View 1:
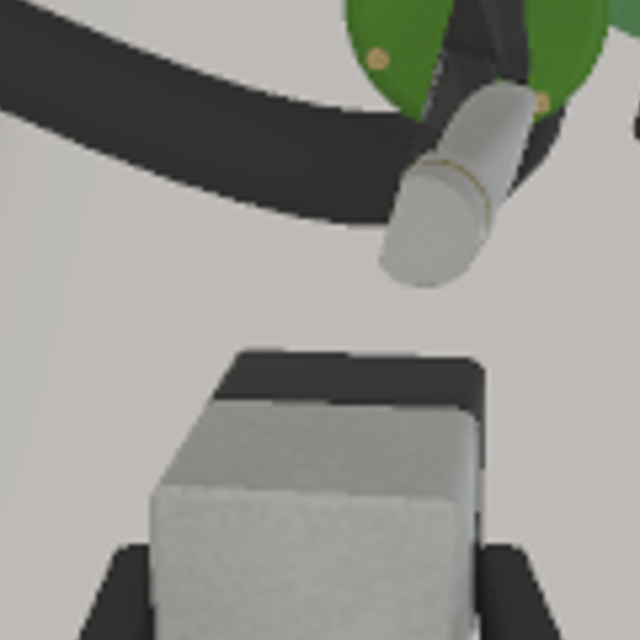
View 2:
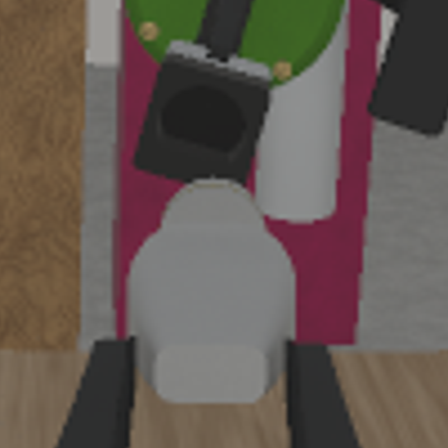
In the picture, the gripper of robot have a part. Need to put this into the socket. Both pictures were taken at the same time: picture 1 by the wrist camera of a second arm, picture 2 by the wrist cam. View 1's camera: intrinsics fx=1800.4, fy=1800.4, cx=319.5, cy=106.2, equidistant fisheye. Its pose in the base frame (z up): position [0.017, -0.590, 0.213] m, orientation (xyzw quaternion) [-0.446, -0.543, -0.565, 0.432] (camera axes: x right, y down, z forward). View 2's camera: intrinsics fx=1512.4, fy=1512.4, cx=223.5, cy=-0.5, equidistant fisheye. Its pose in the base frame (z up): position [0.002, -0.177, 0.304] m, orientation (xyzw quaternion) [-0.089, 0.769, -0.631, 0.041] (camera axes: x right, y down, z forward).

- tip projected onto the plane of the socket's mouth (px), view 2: [224, 138]
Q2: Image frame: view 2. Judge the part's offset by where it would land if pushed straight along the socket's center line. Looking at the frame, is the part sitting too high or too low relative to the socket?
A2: Too low
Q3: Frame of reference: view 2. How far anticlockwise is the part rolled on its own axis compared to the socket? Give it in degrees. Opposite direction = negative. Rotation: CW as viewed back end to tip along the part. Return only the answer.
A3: +15
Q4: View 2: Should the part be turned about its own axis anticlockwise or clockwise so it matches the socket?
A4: clockwise
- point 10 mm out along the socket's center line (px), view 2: [199, 139]
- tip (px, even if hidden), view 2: [213, 228]
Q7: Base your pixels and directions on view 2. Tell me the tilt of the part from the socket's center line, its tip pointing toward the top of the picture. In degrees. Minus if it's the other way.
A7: -6
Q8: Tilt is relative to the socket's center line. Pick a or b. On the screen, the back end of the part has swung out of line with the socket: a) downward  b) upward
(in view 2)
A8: b
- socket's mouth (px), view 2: [201, 129]
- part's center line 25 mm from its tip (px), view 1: [455, 189]
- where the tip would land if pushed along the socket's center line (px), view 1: [353, 422]
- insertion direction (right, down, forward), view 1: [-0.14, 0.17, -0.98]
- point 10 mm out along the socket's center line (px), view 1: [370, 433]
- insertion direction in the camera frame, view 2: [0.02, -0.09, 1.00]
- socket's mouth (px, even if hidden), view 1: [357, 473]
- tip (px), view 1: [421, 232]
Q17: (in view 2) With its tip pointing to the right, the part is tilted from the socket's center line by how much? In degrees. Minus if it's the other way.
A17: -2
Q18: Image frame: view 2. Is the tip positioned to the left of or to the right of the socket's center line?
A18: right
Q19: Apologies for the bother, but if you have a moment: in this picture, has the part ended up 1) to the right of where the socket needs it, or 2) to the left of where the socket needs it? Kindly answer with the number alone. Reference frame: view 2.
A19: 1
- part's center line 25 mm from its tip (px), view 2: [212, 257]
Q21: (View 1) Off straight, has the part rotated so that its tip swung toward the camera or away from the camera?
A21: Away from the camera
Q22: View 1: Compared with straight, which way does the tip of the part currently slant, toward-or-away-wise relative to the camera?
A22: Away from the camera
